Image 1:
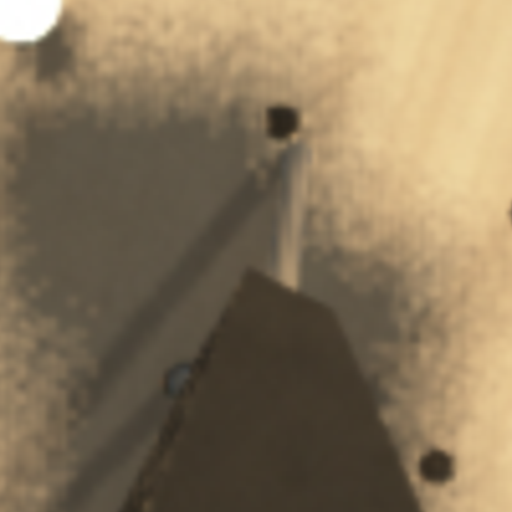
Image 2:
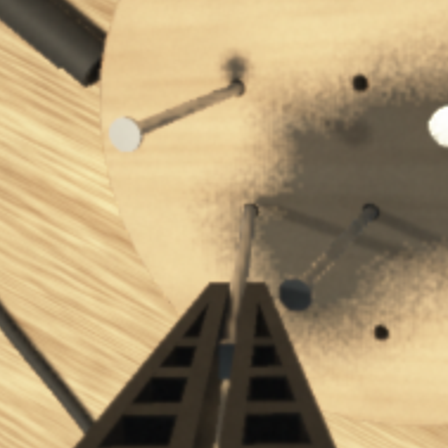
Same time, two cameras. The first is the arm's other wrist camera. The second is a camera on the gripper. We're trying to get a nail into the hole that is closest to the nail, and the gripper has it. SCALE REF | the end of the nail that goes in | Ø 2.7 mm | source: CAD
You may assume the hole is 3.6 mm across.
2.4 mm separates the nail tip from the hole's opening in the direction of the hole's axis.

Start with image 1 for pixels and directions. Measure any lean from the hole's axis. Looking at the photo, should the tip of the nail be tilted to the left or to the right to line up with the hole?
To the left.

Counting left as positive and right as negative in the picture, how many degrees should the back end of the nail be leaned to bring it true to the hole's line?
-9.5°

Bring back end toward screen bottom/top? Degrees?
Toward screen top, 17.9°

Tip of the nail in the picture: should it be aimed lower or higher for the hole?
lower

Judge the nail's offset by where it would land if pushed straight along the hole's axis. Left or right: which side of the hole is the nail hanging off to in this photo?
right

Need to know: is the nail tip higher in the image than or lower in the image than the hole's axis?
lower

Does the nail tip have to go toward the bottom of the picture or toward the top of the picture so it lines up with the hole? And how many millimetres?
up, 2 mm
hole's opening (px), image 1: (281, 122)
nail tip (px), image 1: (299, 141)
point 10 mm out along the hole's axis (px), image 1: (294, 122)
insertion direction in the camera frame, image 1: [-0.24, 0.06, 0.97]
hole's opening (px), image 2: (250, 211)
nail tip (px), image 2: (250, 205)
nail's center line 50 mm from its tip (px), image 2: (236, 302)
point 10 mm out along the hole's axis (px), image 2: (232, 225)
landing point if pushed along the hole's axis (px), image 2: (254, 202)
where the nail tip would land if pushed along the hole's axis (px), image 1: (296, 140)

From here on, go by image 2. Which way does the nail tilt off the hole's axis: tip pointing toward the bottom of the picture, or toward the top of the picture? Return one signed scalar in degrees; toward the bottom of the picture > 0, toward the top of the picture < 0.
-1.0
